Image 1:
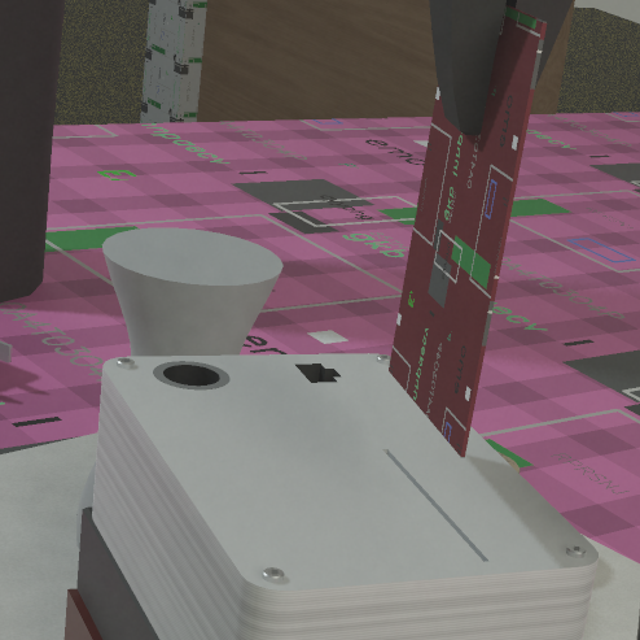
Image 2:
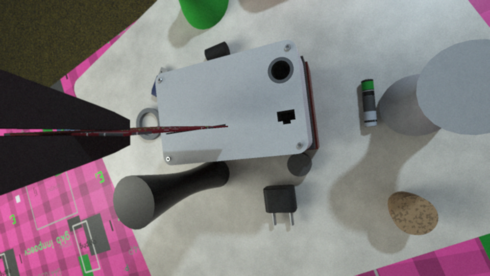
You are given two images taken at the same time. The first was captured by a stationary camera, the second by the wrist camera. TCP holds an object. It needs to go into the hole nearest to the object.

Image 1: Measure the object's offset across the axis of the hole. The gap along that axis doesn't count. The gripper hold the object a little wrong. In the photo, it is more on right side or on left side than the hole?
Left side
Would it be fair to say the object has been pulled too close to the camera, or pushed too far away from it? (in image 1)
pushed
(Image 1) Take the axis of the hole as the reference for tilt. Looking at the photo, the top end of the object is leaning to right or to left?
right
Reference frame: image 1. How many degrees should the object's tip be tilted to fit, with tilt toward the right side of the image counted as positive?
2°
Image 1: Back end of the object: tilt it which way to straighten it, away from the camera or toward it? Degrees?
Toward the camera, 5°
